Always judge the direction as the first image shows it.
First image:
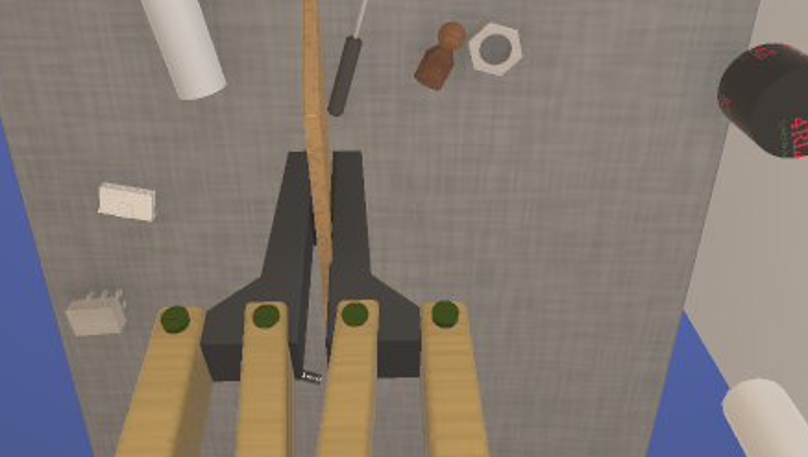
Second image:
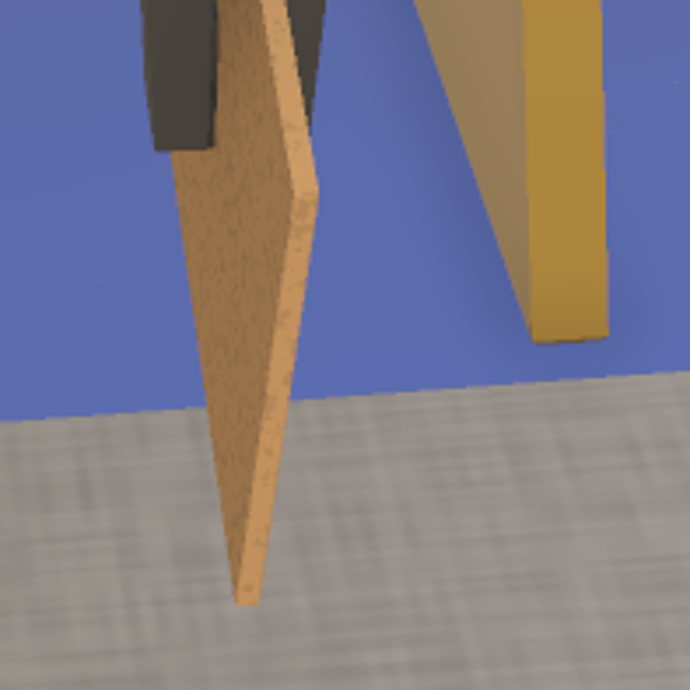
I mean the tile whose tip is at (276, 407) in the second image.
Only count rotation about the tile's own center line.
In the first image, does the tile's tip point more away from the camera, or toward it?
away
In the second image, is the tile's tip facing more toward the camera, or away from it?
toward
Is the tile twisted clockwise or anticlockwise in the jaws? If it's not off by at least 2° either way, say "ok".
anticlockwise
